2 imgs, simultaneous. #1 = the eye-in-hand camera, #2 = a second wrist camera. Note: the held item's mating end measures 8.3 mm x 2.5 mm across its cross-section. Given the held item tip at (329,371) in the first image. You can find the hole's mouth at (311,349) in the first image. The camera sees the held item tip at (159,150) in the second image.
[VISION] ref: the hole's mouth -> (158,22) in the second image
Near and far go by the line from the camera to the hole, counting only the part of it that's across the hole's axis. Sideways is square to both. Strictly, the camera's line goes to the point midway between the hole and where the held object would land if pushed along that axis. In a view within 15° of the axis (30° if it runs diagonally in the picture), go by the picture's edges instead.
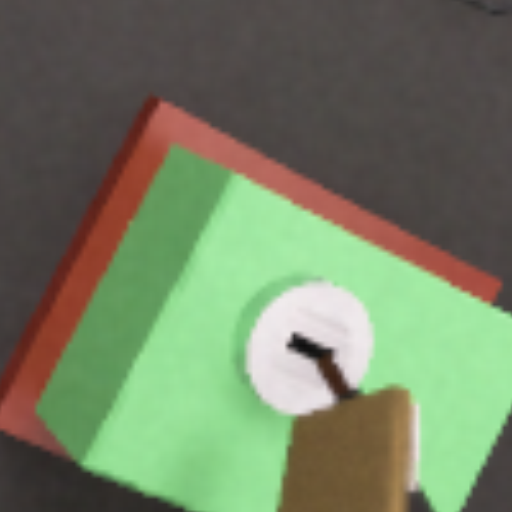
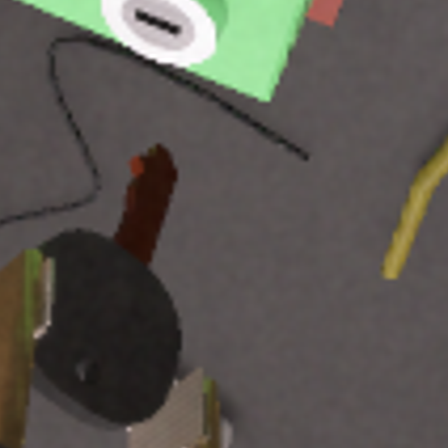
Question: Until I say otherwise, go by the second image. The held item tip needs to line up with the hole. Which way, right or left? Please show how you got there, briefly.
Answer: Tip at (159,150), hole at (158,22)
Gap along the axis ≈ 24.0 mm
Pushed straight in, it lands at (211,44)
Its miss has a component of 58.1 px right
Scale that way ≈ 5.69 px/mm
Offset = 58.1 / 5.69 = 10.2 mm
Answer: left
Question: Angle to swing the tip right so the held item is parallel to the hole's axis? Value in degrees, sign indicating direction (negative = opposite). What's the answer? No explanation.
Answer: 6
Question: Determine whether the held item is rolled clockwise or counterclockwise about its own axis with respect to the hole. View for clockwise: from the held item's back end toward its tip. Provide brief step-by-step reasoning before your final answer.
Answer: Across its tip, its midline runs from (153,145) to (164,154)
Matched to the hole, that would run from (151,148) to (166,152)
So it's rolled about 32° clockwise
Answer: clockwise
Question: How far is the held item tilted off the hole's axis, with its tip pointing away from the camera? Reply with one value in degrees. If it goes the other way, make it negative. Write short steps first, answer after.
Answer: If it were straight, the held item would be seen about 59° from end-on
It's seen about 47° from end-on
Its back end leans 59 - 47 = 12° toward the camera, so its tip points away from the camera
Answer: 12
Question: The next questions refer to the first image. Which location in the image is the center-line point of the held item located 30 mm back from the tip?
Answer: (390,471)
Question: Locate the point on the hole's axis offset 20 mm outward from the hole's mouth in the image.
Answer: (371,388)
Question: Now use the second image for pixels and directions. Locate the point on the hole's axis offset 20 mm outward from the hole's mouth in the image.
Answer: (111,107)
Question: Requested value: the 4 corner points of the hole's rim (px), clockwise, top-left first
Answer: (136,8), (182,27), (179,36), (134,18)
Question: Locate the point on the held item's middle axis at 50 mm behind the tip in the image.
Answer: (72,401)
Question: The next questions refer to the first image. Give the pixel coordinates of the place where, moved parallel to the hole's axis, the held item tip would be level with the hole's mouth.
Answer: (259,325)
